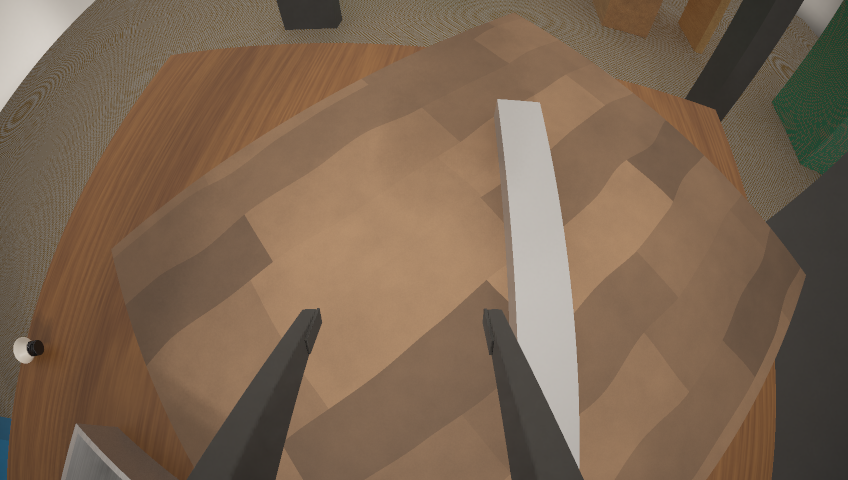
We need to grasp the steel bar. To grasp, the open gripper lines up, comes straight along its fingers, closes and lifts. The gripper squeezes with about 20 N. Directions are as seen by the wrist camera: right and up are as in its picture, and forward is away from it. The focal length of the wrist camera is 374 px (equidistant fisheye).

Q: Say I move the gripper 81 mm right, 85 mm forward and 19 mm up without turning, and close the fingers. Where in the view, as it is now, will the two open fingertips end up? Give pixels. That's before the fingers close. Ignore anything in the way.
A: (489, 256) and (584, 255)

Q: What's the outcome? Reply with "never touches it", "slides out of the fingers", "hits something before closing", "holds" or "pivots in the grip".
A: holds

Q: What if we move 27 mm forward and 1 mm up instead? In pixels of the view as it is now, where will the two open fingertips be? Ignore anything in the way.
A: (336, 302) and (473, 302)

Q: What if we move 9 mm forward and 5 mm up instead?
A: (326, 300) and (480, 299)

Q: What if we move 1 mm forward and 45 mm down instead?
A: (328, 415) and (478, 417)

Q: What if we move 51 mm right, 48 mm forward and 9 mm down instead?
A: (443, 314) and (561, 310)

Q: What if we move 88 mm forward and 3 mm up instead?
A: (358, 282) and (461, 282)

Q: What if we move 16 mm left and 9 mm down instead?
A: (284, 334) and (440, 337)

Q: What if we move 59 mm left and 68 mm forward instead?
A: (259, 289) and (361, 291)

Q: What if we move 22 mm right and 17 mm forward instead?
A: (381, 308) and (526, 306)
